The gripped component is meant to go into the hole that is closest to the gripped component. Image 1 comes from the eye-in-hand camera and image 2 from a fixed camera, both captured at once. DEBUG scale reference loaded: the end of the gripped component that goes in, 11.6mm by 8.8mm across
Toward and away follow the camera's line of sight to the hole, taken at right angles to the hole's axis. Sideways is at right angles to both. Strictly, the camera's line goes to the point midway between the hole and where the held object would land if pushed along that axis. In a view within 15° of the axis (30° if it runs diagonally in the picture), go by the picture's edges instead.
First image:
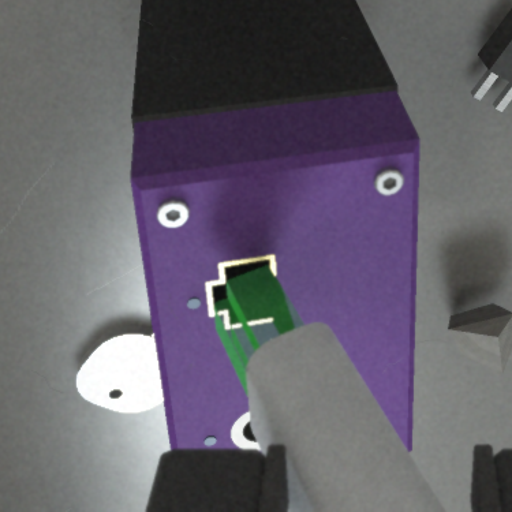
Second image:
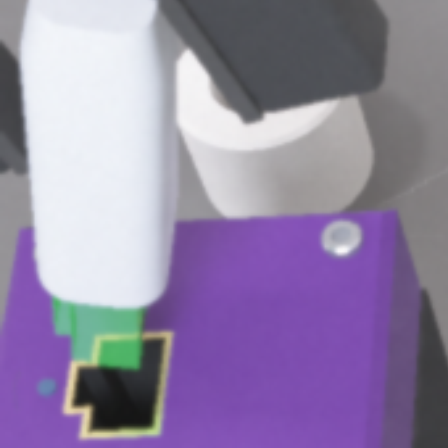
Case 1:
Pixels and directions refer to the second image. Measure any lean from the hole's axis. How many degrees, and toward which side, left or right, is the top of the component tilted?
14 degrees, right
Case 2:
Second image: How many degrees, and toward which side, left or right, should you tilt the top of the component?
14 degrees, left
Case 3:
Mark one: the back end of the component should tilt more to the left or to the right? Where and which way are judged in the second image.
left
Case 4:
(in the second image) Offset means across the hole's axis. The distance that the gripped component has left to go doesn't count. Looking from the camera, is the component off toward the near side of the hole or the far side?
Far side
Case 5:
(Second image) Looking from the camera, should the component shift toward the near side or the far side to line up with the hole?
Near side
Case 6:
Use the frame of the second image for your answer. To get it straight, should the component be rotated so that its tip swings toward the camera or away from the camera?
Toward the camera
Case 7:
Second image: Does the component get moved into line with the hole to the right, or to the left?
left
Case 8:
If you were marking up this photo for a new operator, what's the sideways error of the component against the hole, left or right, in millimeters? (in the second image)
Right, 1.7 mm
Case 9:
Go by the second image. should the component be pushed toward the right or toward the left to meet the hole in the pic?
toward the left
